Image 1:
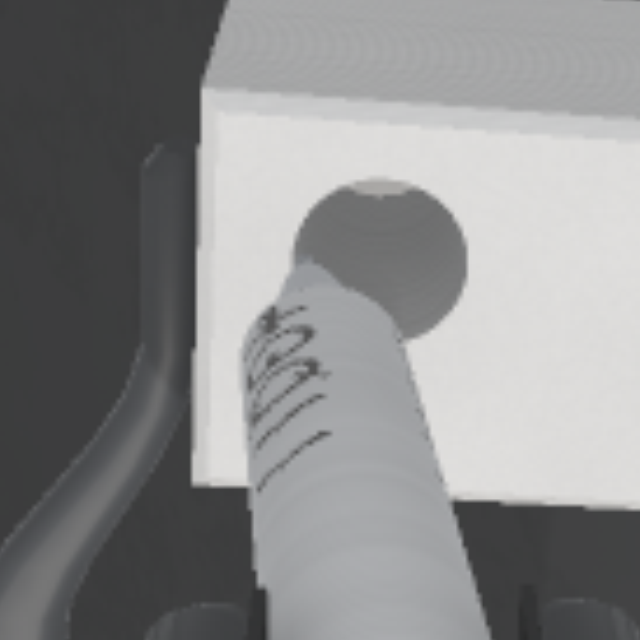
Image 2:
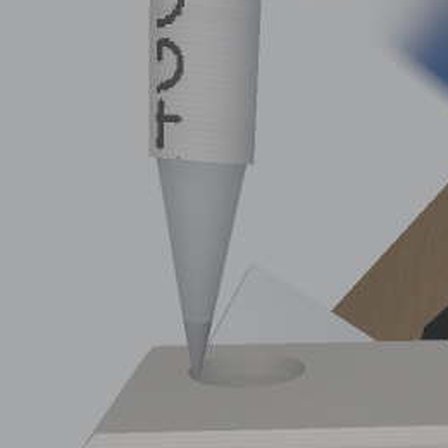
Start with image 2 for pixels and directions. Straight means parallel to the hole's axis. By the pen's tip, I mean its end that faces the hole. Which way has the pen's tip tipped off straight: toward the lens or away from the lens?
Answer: Toward the lens, by 2°.
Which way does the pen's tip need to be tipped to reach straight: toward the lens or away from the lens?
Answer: Away from the lens, by 2°.
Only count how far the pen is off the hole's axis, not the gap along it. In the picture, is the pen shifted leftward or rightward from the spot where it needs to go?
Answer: It's shifted leftward.
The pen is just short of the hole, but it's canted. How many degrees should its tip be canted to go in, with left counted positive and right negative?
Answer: -5°
